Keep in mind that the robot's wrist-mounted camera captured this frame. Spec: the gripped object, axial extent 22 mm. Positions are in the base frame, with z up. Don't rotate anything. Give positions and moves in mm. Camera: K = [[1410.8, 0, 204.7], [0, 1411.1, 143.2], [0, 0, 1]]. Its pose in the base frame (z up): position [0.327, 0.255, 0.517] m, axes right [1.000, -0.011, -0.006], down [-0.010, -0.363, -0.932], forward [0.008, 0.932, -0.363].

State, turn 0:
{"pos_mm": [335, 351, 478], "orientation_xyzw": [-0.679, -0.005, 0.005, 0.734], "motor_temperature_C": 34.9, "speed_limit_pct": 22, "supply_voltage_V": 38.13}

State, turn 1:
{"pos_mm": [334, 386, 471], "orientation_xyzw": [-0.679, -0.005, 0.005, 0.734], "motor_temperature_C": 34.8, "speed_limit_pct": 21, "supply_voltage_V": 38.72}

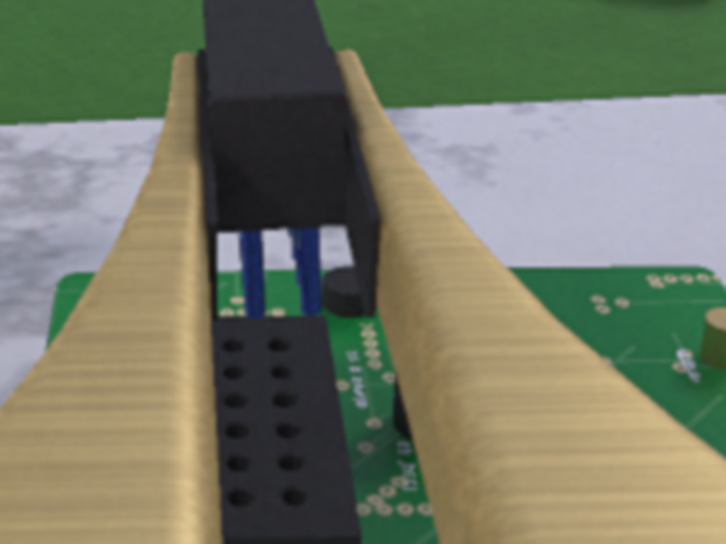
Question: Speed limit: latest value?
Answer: 21%
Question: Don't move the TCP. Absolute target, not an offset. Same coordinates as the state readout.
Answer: [334, 386, 471]
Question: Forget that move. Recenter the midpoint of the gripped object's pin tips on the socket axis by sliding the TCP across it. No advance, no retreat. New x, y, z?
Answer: [333, 383, 471]
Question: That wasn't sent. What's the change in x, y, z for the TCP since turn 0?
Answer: [-1, 35, -7]
